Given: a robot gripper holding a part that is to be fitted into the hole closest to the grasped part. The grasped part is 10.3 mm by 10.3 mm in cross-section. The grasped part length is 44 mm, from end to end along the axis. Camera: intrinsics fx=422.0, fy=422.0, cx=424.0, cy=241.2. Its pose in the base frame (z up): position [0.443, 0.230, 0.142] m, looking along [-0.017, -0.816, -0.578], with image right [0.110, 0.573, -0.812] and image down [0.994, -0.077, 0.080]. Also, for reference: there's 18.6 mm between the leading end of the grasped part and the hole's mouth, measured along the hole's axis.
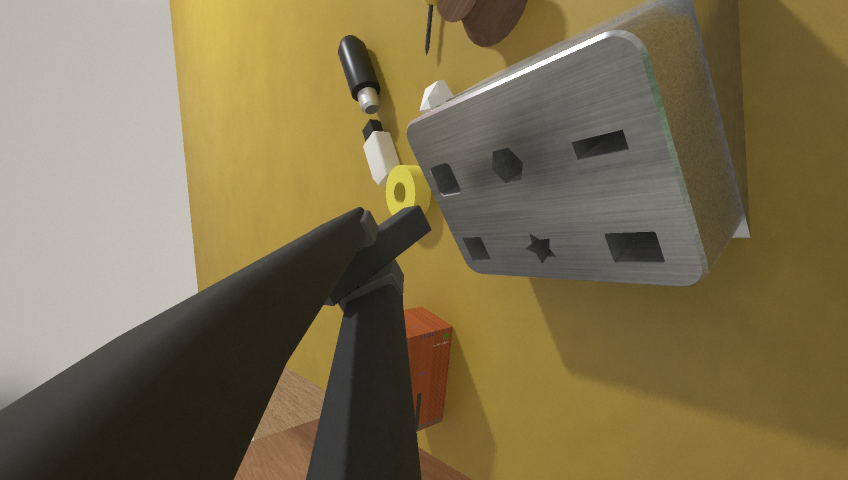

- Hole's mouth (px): (444, 180)
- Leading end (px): (416, 219)
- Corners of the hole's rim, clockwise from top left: (428, 168), (448, 163), (461, 192), (441, 195)
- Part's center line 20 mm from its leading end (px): (376, 249)
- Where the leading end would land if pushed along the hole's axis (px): (451, 195)
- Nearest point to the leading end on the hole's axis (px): (409, 203)
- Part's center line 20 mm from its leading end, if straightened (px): (374, 248)
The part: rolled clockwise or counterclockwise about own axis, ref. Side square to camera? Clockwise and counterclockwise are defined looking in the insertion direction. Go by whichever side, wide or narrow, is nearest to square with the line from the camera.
Clockwise
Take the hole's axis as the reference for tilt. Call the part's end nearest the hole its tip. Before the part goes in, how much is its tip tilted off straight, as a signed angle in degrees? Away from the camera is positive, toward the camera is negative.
+3.3°
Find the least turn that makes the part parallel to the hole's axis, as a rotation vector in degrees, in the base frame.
[3, -1, -2]
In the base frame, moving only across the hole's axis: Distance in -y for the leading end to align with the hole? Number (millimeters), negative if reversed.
0
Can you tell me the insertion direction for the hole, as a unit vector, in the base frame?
[-0.44, 0.03, -0.90]
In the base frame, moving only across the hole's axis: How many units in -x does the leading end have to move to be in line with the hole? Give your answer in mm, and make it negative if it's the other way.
6
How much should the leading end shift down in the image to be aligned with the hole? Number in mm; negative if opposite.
-6
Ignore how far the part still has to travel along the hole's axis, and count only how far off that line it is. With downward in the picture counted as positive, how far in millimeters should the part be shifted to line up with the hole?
-6 mm
